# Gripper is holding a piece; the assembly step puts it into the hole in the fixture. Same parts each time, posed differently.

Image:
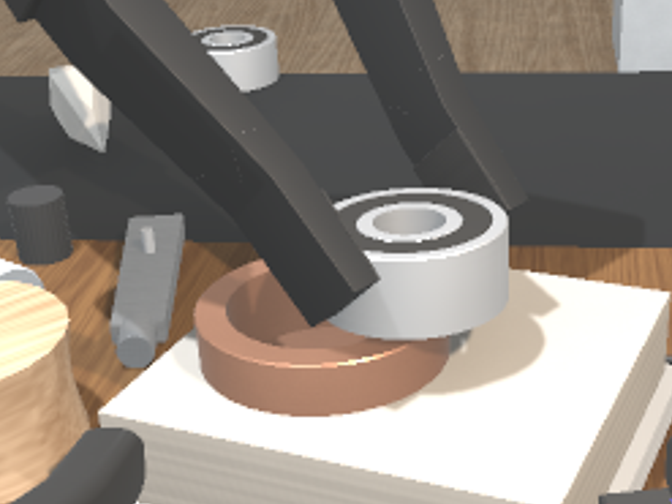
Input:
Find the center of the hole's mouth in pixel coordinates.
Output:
[321, 301]
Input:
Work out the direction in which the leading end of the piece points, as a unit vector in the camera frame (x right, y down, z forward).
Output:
[0.05, 0.89, 0.46]
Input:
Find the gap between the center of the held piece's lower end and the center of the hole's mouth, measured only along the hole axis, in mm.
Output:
1.2

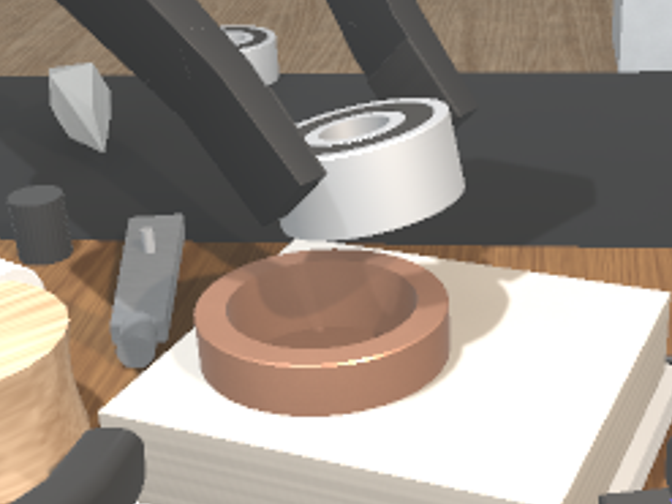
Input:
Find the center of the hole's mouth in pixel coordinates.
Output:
[321, 301]
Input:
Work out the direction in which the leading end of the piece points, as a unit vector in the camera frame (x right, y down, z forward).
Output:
[0.21, 0.89, 0.41]
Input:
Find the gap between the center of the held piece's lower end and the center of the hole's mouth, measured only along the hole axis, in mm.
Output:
17.1

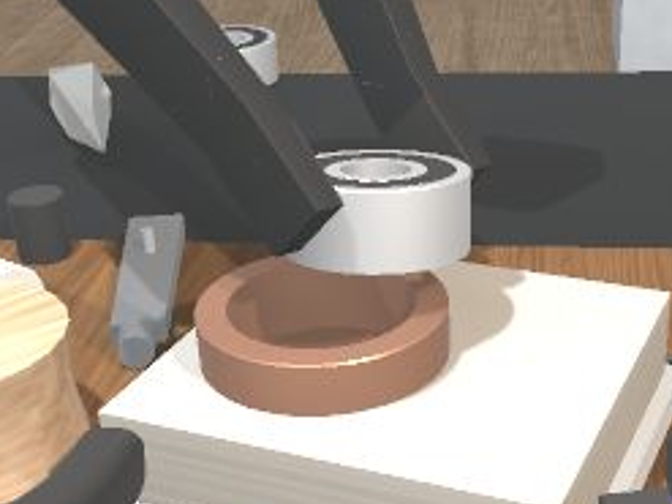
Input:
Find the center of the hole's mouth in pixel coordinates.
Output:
[321, 301]
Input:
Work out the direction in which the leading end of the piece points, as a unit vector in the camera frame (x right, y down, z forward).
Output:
[0.00, 0.93, 0.36]
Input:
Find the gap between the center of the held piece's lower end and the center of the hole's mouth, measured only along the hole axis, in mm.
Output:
8.0

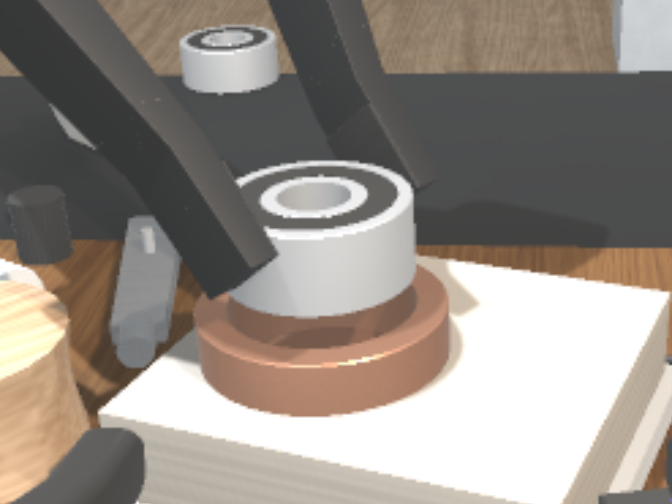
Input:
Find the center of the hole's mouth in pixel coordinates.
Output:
[321, 301]
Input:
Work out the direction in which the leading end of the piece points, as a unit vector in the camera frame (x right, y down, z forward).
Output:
[0.04, 0.87, 0.50]
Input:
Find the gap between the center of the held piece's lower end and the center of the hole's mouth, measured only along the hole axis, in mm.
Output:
7.3
